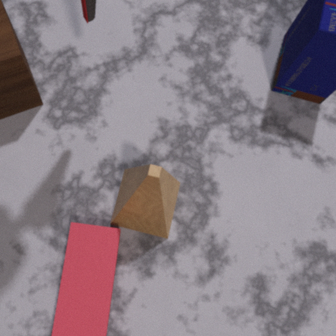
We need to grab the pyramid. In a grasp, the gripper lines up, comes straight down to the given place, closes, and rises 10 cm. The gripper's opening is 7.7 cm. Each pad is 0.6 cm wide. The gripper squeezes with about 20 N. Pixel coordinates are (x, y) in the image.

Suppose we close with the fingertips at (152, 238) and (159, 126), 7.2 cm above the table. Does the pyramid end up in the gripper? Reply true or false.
true
